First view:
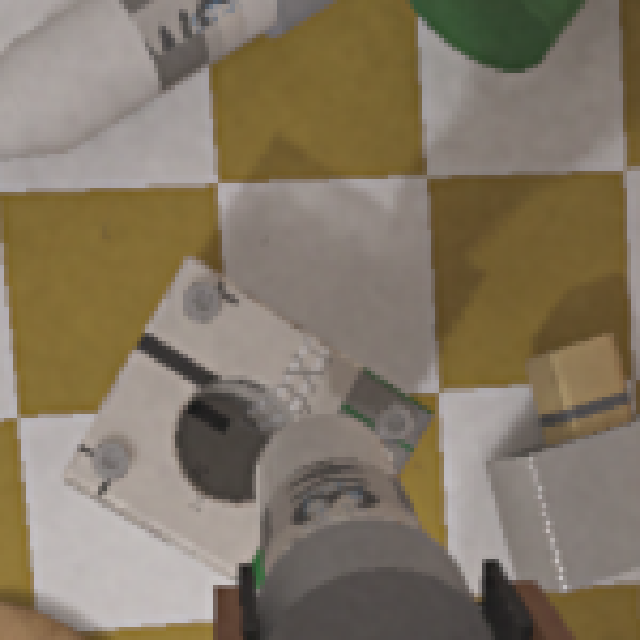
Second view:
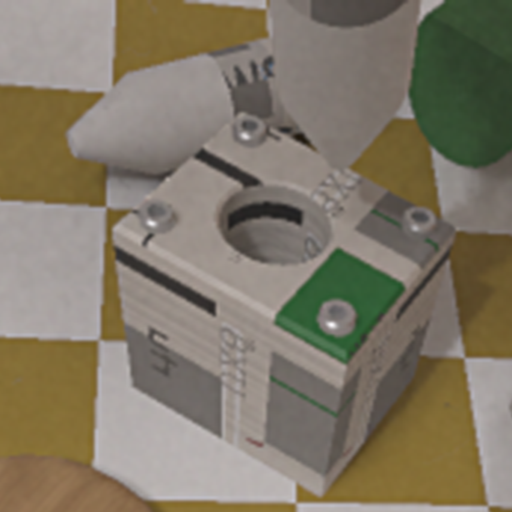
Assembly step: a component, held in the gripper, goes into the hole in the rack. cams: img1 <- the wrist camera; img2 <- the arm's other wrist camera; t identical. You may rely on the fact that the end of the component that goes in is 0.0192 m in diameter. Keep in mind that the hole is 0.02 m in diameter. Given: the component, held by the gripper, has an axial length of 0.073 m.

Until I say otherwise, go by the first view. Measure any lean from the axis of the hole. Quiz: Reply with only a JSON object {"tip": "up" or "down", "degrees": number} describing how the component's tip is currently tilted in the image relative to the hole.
{"tip": "up", "degrees": 22}
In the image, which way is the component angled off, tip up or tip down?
Tip up
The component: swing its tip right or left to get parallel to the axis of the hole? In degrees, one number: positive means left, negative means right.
6
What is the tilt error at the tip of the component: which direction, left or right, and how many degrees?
Right, 6°
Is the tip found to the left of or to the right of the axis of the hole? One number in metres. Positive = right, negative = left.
0.0095
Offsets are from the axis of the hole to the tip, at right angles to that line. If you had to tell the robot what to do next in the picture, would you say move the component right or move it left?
I'd say move it left.
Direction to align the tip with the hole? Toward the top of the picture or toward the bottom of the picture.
Up
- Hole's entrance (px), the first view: [237, 440]
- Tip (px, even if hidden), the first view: [313, 443]
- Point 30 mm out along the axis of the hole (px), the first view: [269, 424]
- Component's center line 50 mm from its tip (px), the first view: [350, 579]
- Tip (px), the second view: [339, 155]
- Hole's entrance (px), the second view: [275, 221]
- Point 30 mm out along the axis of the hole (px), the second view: [289, 26]
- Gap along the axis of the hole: 0.0138 m
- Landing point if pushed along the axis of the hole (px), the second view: [329, 233]
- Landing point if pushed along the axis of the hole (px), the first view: [295, 449]
